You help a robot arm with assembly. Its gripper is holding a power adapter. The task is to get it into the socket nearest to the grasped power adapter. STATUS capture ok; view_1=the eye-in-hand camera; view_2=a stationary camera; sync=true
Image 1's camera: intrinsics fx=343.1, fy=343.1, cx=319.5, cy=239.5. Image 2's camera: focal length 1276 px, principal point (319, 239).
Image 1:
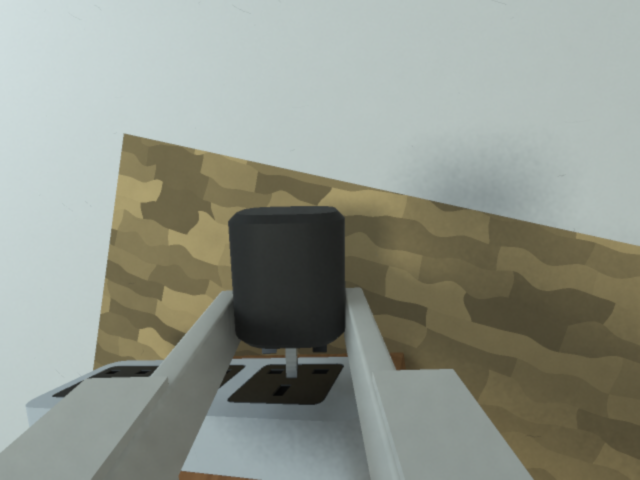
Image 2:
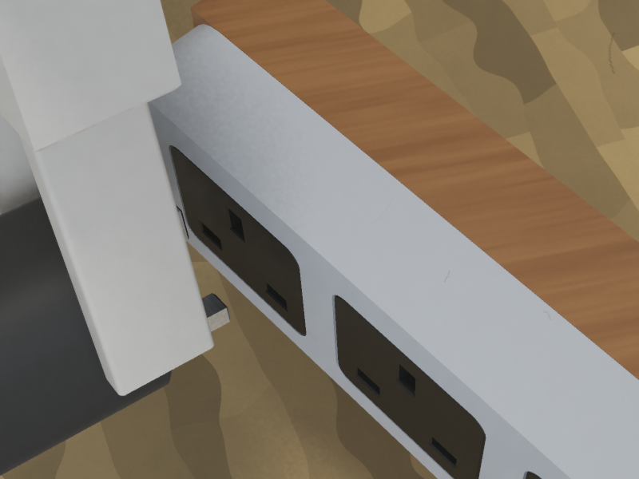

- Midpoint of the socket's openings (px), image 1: (288, 381)
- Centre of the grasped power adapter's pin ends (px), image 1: (293, 362)
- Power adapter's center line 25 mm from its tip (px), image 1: (291, 305)
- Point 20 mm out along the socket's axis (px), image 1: (281, 335)
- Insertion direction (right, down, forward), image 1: [0.15, 0.99, 0.03]
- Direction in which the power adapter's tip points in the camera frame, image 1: [0.02, 0.98, 0.17]
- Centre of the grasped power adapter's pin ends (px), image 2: (189, 247)
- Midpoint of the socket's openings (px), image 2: (238, 242)
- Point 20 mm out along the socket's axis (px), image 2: (167, 299)
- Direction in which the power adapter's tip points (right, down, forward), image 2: [0.83, -0.44, 0.34]
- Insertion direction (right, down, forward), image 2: [0.73, -0.59, 0.34]
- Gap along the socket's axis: 9.3 mm
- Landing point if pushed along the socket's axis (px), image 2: (222, 222)
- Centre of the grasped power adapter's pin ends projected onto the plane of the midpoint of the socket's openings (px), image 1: (296, 384)

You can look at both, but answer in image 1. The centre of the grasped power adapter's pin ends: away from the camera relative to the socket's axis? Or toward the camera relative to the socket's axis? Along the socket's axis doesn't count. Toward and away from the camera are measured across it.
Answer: Toward

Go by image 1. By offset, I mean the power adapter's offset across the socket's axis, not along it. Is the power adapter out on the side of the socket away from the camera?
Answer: No

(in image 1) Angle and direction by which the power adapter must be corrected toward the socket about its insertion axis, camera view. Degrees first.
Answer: 18.7° clockwise

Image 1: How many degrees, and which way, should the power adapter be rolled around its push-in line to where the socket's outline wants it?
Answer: 18.7° clockwise.

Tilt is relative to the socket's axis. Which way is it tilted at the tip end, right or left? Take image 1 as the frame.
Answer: left

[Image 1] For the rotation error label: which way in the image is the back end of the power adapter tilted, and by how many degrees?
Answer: Right, 5.9°

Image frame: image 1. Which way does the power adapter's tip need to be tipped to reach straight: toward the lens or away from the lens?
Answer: Toward the lens, by 9.0°.

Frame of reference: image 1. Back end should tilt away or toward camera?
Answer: away
